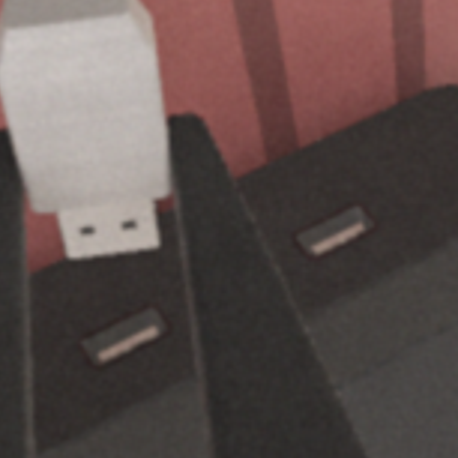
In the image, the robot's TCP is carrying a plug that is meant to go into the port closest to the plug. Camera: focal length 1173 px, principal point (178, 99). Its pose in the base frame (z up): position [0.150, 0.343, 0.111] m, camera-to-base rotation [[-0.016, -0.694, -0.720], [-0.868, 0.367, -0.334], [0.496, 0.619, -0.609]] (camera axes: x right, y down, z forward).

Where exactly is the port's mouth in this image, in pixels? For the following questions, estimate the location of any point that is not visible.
(125, 336)

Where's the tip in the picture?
(112, 239)

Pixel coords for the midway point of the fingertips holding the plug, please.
(94, 132)

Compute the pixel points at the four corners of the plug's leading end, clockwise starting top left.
(66, 231), (155, 219), (159, 247), (67, 259)

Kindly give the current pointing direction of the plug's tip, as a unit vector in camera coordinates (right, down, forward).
[0.07, 0.67, 0.74]

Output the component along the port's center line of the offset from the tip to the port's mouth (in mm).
30

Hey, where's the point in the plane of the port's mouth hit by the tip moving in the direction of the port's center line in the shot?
(125, 360)

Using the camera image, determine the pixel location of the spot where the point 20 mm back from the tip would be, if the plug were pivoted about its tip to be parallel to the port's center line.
(101, 138)

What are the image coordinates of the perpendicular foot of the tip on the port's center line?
(112, 214)

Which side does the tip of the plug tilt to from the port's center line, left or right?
Right

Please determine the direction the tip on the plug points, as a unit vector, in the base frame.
[-1.00, -0.07, 0.00]

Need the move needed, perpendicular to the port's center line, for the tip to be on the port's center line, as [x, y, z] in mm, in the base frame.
[0.0, -1.9, -3.7]

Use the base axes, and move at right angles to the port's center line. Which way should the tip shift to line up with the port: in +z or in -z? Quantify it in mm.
4 mm -z

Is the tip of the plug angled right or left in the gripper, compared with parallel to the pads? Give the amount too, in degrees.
4° right

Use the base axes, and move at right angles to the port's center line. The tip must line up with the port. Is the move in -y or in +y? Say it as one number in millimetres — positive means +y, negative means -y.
-2

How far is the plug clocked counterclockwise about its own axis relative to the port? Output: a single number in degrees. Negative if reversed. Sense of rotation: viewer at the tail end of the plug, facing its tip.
-24

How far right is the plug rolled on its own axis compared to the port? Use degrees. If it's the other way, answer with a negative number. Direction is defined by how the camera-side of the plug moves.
-24

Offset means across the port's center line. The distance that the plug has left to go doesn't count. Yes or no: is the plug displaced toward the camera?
Yes
